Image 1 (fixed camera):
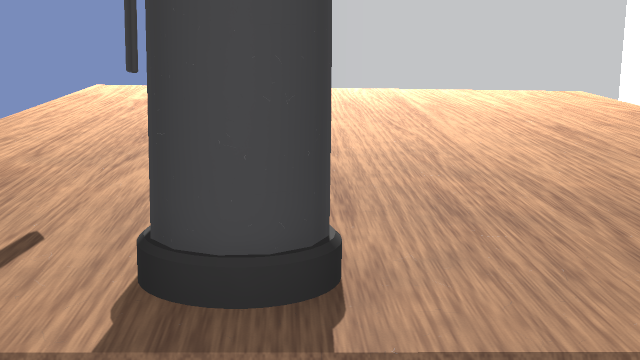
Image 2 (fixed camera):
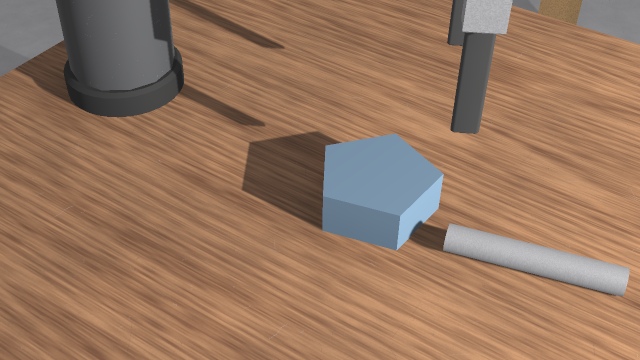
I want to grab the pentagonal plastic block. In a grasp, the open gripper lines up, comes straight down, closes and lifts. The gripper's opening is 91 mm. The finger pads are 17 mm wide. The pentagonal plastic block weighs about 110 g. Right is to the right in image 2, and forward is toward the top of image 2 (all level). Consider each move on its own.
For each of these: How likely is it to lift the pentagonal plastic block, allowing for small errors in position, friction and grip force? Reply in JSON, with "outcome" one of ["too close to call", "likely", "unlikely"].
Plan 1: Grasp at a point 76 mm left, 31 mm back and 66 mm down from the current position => {"outcome": "likely"}
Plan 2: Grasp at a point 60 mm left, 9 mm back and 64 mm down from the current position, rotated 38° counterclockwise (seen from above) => {"outcome": "unlikely"}
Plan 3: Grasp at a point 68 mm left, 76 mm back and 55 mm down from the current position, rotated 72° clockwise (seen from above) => {"outcome": "unlikely"}
